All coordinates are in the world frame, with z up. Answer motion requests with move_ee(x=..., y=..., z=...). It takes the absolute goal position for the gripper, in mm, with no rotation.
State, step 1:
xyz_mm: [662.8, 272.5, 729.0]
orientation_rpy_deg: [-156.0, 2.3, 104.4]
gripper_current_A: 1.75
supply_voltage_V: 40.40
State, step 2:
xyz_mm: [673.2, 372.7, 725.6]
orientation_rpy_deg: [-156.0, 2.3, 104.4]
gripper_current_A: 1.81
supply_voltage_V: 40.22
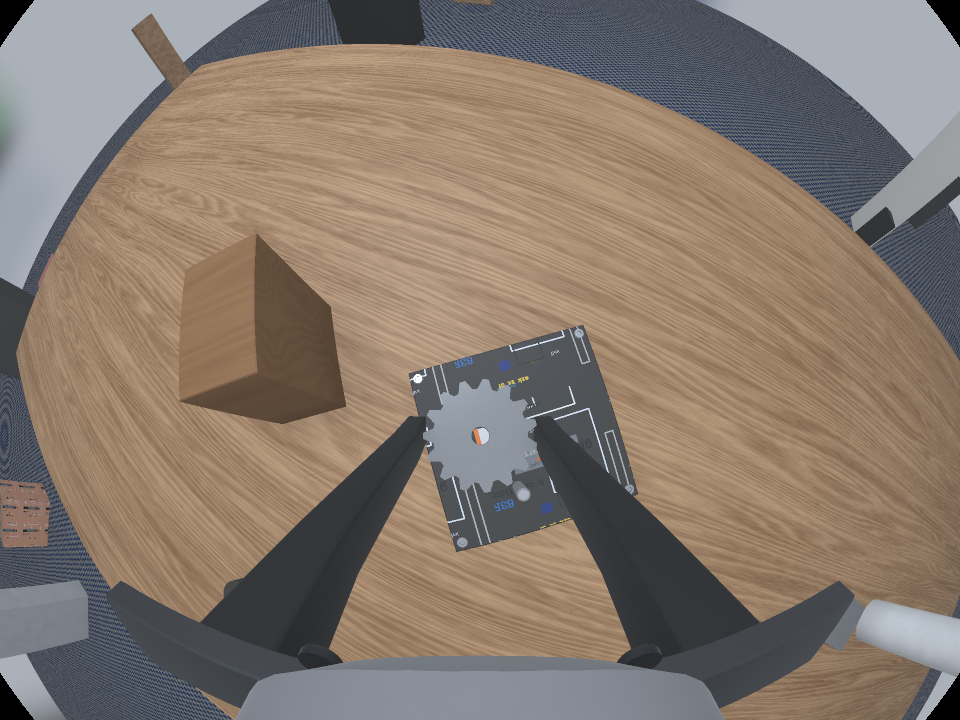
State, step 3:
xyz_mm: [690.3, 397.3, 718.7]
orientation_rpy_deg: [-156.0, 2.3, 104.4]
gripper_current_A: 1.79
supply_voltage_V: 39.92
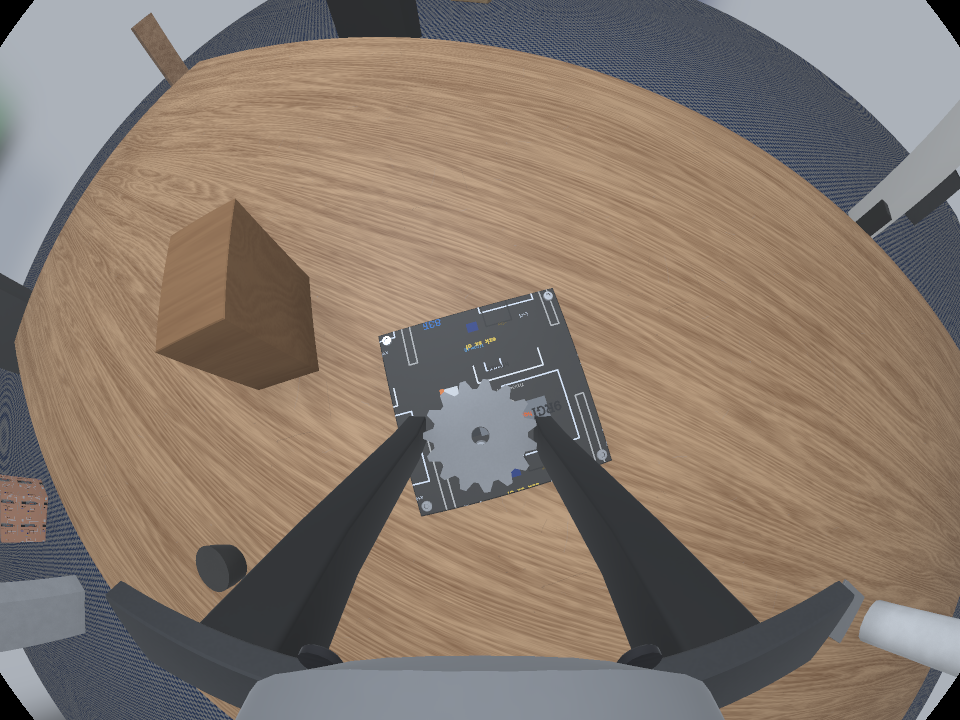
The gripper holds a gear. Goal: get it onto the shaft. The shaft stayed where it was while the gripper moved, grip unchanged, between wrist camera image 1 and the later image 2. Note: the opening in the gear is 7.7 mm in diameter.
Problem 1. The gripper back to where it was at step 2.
move_ee(x=673.2, y=372.7, z=725.6)
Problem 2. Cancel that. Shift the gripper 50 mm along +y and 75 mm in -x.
move_ee(x=615.3, y=447.3, z=718.7)
